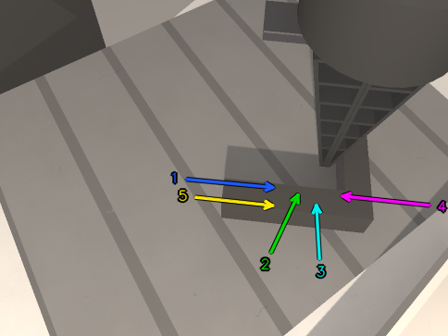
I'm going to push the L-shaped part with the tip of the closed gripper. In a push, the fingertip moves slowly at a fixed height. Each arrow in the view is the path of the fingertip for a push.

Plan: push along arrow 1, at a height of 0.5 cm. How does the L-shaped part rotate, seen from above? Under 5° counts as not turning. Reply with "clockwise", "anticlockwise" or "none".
none
